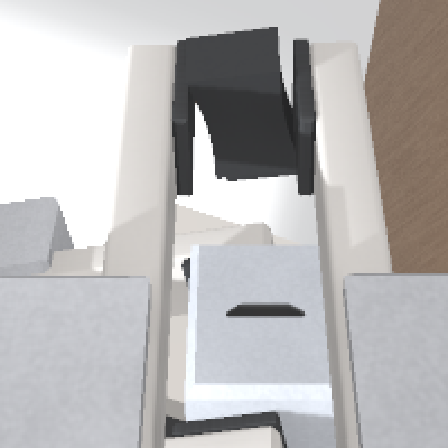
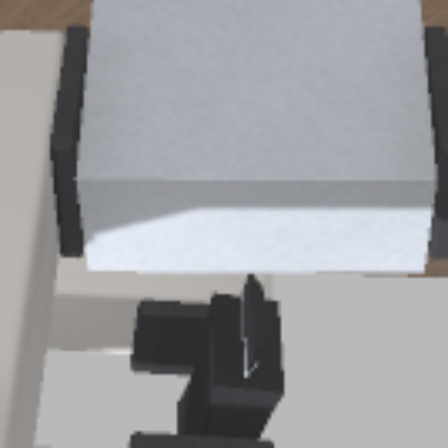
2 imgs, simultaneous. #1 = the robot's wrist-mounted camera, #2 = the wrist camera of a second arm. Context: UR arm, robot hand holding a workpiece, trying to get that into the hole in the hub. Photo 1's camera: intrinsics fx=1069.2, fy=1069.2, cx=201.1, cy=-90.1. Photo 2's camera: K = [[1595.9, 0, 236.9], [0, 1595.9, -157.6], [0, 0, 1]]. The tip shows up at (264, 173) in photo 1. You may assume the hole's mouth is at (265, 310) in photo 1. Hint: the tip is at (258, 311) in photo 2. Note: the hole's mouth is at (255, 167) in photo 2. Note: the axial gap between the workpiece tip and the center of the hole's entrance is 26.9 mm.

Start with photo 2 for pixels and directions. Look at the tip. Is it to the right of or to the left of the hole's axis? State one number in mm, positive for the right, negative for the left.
0.3

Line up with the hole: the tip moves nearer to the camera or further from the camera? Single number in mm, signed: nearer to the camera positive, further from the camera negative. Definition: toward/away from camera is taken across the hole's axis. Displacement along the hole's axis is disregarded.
0.0

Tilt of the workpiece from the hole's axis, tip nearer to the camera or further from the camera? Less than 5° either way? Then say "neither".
further

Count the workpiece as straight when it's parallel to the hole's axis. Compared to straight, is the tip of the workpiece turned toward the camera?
No
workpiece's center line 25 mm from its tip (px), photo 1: (233, 58)
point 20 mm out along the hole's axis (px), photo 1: (265, 211)
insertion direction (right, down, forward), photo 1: [0.03, 0.89, 0.45]
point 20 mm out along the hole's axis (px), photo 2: (255, 277)
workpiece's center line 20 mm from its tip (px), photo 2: (219, 423)
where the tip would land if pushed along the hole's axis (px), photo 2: (258, 168)
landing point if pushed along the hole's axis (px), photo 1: (265, 308)
